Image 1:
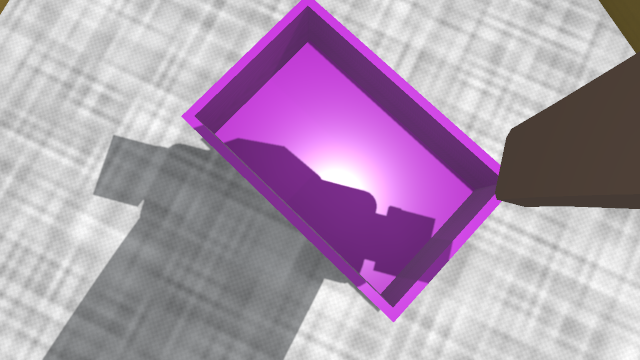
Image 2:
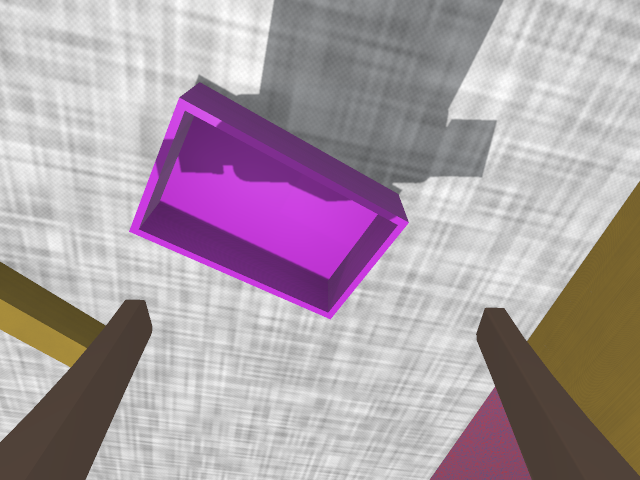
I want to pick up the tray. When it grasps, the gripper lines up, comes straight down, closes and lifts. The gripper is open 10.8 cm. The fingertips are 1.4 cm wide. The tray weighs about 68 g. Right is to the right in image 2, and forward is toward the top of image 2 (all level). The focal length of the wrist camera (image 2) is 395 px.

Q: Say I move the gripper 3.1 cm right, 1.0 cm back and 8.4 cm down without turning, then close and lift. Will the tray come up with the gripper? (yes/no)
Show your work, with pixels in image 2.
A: Open fingertips: (273, 215) and (481, 220)
Their height above the table: 2.9 cm
Way in: clear.
The fingers overlap it by 0.5 cm from their tips.
Width at the pads: 2.0 cm
Once gripped, the pads press on it about 20° from head-on.
Weight: about 68 g
Center of mass: (272, 207), 6.5 cm horizontally from the middle of where it's gripped
The pads can hold that.
Answer: yes

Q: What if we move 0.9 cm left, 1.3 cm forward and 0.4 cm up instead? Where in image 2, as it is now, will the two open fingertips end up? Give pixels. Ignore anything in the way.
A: (104, 291) and (466, 299)

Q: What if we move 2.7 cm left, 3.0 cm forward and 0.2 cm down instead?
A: (34, 230) and (407, 239)
